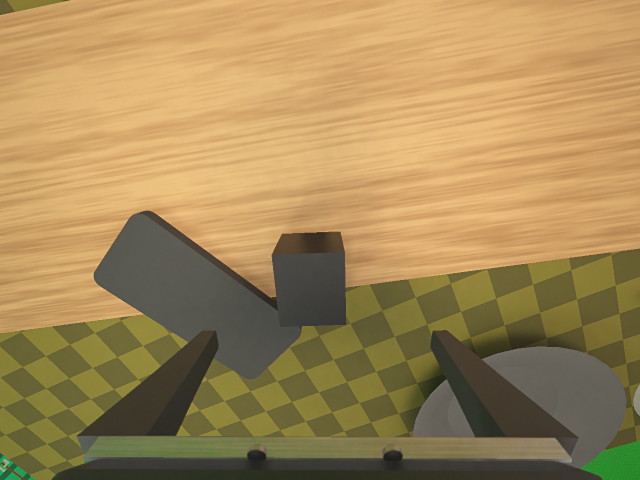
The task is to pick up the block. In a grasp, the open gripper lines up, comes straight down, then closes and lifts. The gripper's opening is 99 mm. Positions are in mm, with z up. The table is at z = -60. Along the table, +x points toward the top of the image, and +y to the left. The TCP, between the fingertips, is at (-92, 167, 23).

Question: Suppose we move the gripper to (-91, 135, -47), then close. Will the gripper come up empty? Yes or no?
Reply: Yes

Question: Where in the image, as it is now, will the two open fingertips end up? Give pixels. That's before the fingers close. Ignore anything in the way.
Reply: (299, 270) and (437, 269)

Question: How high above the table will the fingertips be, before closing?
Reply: 13 mm
